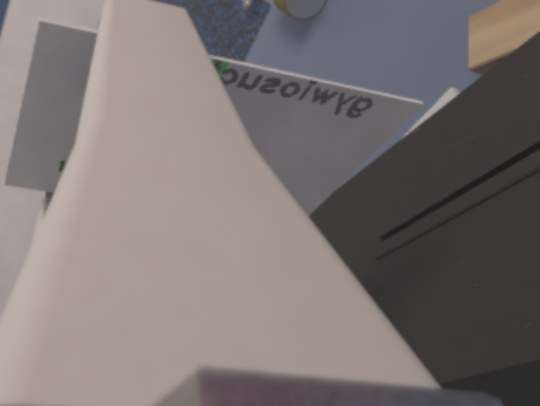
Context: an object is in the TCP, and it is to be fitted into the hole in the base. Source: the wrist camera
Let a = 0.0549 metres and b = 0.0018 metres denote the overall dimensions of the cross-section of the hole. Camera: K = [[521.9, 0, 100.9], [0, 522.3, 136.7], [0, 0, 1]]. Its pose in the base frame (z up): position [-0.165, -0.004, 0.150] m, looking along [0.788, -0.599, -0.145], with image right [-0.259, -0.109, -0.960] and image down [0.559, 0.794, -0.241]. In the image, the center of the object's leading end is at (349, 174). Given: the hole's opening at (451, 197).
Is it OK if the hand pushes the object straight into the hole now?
No. Tilt the object's back end 4 degrees toward the top of the picture and 3 degrees to the far side, pivoting on its tip. Roll it 6 degrees clockwise, as seen from its back end. Move the object 1.0 mm toward the top of the picture and 2.6 mm to the near side. Then push it straight in.
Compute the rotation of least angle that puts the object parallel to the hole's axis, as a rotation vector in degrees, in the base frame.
[5, 0, 0]
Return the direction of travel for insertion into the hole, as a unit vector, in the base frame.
[0.00, 0.00, -1.00]
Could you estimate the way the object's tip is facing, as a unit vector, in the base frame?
[0.00, -0.08, -1.00]
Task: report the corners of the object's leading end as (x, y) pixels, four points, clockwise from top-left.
(296, 224), (418, 105), (420, 108), (297, 227)
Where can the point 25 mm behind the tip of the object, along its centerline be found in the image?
(262, 158)
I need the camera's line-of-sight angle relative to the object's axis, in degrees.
53
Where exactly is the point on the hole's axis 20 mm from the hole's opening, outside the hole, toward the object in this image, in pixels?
(384, 179)
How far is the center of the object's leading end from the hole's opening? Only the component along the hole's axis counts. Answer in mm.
27.8 mm
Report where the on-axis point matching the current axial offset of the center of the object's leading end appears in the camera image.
(357, 172)
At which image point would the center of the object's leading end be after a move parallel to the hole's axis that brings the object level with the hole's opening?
(442, 198)
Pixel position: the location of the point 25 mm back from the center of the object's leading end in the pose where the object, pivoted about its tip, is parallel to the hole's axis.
(261, 151)
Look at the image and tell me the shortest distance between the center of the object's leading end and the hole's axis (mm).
2.8
